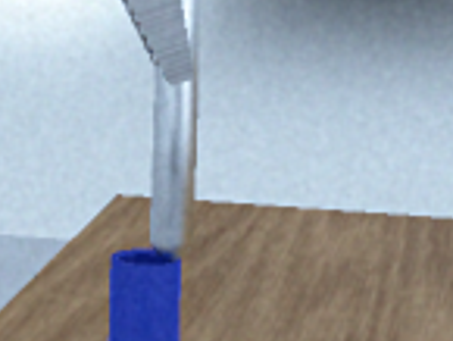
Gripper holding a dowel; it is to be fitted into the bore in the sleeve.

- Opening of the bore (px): [146, 257]
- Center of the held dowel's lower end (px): [171, 258]
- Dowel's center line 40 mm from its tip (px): [176, 93]
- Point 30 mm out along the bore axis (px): [149, 135]
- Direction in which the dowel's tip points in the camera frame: [-0.05, 0.97, 0.25]
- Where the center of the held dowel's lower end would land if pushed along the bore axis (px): [171, 262]

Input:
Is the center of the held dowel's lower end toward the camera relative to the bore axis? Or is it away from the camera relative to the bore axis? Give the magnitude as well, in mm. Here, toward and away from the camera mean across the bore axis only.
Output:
Hard to tell from this view: probably between 16.0 mm toward and 3.0 mm toward. I'd look again from closer, or from another side.
